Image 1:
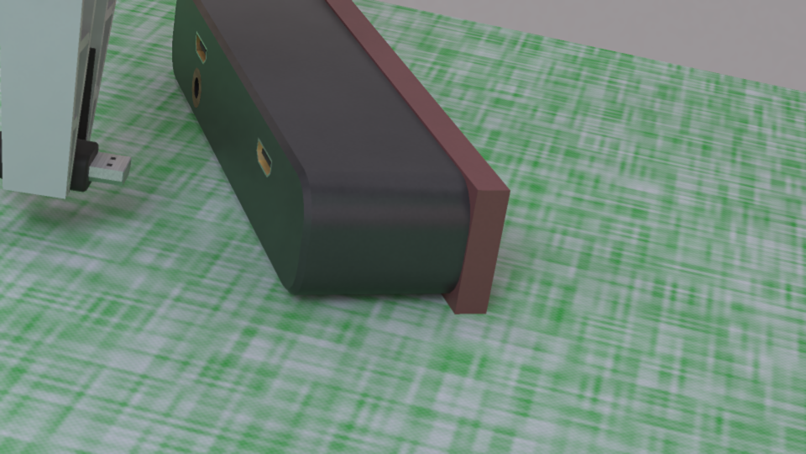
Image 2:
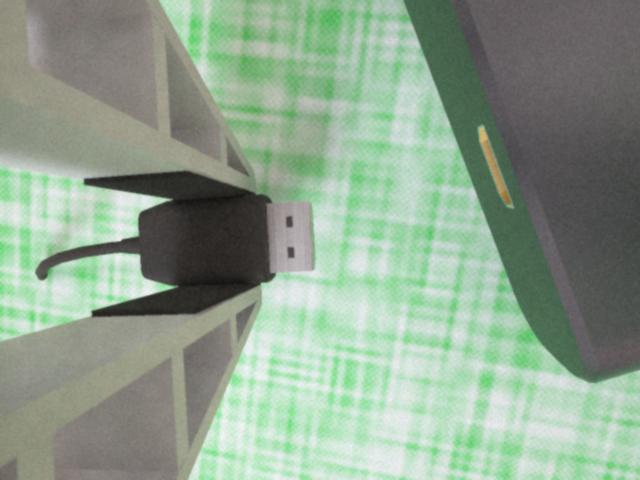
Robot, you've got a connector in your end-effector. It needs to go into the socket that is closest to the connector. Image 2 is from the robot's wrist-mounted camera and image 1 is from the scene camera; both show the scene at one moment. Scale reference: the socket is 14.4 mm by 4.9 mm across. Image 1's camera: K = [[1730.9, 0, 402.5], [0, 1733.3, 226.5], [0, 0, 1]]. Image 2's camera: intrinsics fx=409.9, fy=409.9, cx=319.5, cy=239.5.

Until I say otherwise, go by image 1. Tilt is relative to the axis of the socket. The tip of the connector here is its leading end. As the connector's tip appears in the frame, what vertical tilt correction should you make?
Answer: Tip tilted up

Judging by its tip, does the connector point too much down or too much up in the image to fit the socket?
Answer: down

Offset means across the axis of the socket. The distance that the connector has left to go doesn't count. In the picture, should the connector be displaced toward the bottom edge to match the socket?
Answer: No

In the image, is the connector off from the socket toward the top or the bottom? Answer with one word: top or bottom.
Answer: bottom

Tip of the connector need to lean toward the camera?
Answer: No

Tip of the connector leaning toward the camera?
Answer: Yes

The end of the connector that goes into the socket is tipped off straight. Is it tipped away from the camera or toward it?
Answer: toward

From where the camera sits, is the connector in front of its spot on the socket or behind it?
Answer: behind

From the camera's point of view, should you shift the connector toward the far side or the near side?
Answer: The near side

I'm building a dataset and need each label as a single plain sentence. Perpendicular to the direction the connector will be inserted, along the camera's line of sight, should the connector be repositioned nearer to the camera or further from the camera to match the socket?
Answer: It should be repositioned nearer to the camera.
